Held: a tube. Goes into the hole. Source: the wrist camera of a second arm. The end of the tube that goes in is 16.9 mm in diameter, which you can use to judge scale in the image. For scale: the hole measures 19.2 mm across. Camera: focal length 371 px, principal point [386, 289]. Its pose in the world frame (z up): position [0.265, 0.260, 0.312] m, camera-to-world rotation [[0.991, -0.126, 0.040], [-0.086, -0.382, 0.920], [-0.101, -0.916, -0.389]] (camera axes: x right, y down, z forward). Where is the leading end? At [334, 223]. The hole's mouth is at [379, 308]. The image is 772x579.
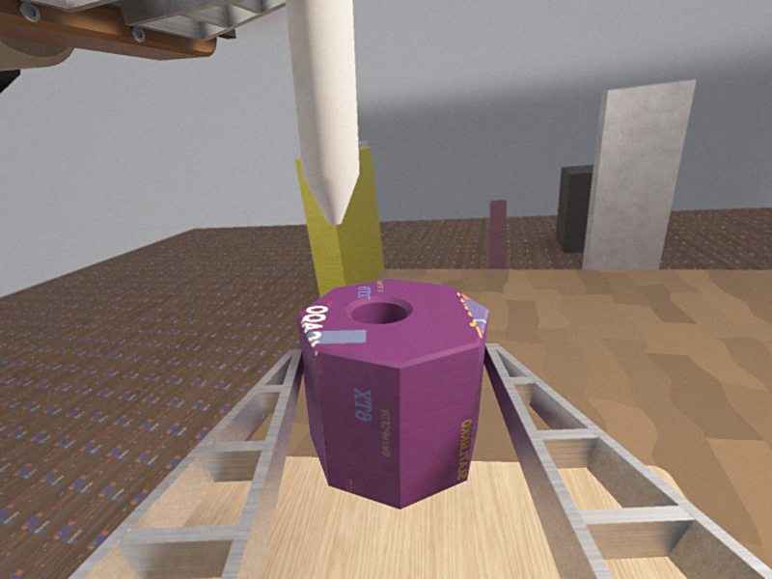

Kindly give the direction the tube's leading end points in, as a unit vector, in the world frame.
[-0.09, 0.04, -1.00]

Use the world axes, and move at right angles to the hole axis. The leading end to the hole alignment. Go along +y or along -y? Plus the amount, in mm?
5.2 mm -y

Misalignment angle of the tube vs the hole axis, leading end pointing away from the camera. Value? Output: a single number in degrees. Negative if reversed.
3.0

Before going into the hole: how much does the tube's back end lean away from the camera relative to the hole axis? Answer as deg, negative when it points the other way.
-3.0

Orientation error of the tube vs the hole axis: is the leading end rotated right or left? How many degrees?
0.0°

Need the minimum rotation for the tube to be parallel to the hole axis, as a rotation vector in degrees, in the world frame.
[-3, 0, 0]

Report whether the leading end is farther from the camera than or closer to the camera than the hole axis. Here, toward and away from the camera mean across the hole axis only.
farther

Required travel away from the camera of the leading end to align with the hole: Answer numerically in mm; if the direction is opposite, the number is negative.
-5.1

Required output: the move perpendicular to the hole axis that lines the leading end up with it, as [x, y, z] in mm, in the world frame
[13.2, -5.2, -1.1]

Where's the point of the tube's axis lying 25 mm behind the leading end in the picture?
[328, 138]

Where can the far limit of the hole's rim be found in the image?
[377, 297]

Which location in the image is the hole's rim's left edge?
[350, 310]

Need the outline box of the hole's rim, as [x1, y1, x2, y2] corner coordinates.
[350, 297, 407, 321]

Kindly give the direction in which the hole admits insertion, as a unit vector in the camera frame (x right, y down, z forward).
[0.01, 0.93, 0.37]

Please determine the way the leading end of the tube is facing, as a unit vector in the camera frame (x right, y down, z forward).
[0.01, 0.91, 0.42]

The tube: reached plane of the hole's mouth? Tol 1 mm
no

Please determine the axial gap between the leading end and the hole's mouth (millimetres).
28.6

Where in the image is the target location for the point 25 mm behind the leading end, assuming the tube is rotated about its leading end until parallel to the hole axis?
[329, 138]

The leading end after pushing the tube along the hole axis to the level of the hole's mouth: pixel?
[340, 304]

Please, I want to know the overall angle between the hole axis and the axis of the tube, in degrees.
3.0
